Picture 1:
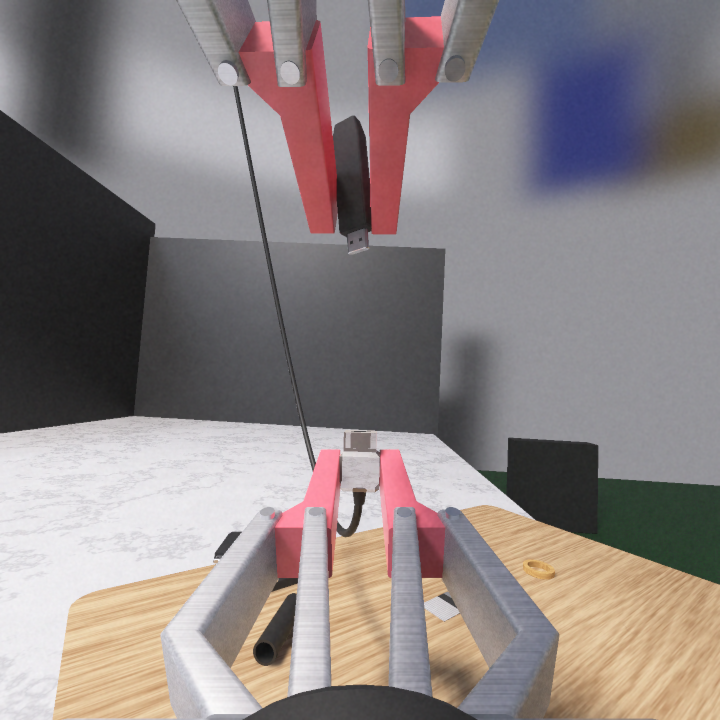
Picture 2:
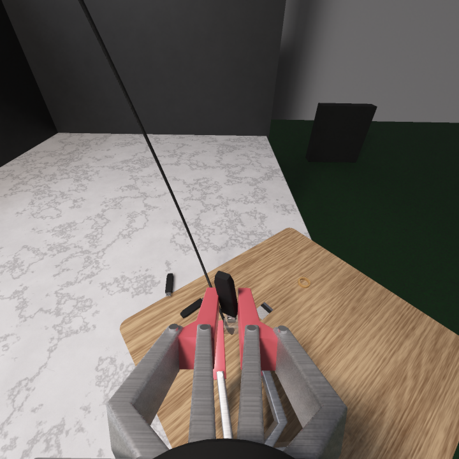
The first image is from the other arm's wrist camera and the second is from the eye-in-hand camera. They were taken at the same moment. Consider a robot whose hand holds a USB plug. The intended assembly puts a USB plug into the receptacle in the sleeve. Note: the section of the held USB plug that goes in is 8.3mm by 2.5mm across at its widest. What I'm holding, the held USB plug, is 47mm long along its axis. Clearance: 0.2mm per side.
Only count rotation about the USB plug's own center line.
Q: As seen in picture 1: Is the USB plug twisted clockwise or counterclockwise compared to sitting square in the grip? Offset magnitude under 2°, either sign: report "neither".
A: Counterclockwise
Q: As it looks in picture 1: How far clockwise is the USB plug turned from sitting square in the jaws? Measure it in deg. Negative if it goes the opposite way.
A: -27
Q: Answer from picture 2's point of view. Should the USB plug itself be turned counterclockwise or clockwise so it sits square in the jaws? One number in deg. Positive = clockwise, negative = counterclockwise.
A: -27
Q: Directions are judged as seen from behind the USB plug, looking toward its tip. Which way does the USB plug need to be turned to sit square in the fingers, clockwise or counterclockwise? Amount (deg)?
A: Counterclockwise, 27°
